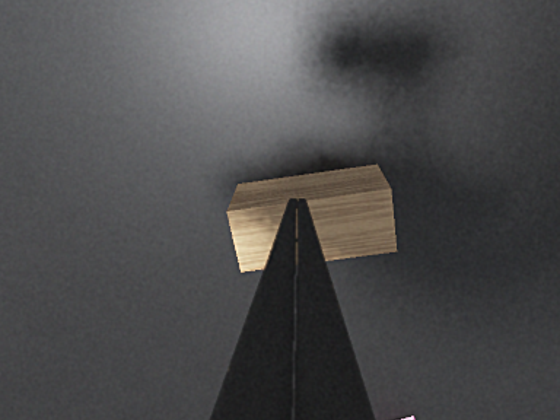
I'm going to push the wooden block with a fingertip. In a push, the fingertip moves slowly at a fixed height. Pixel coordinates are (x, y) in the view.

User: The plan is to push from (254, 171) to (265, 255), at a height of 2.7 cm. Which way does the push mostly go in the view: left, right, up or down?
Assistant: down

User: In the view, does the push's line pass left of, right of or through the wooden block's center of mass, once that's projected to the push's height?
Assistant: Left of it

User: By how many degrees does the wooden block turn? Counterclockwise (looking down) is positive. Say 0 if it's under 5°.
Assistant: 38
